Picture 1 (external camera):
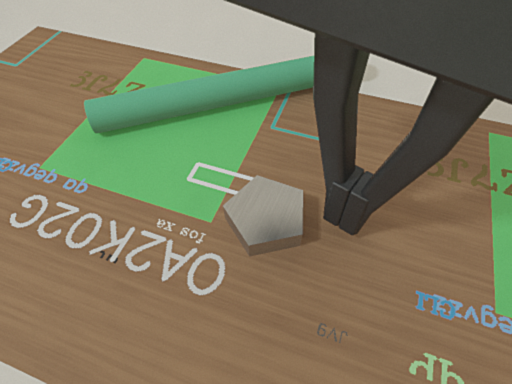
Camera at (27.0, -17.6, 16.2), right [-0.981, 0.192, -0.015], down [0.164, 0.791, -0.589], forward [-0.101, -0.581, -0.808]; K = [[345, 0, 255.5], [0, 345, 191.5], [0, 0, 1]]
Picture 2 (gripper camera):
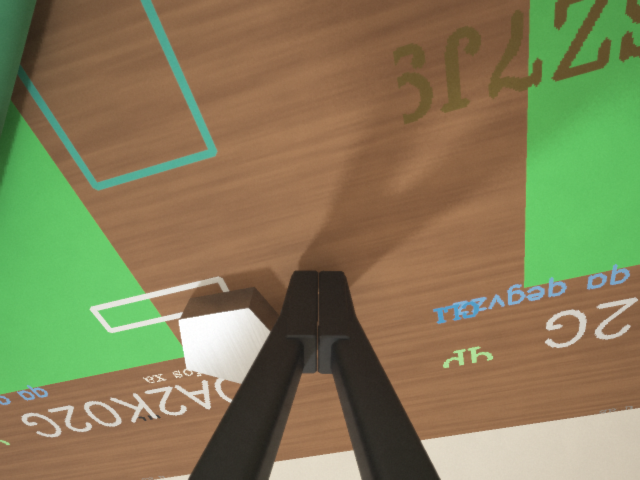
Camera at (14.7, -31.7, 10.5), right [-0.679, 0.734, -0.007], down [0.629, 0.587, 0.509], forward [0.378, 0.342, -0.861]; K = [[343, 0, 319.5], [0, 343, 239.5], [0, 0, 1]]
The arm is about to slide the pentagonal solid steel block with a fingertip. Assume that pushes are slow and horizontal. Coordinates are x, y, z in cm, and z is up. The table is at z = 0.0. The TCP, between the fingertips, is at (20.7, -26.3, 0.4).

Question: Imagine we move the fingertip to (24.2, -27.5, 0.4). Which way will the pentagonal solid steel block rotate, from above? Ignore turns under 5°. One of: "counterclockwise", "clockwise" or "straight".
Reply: counterclockwise
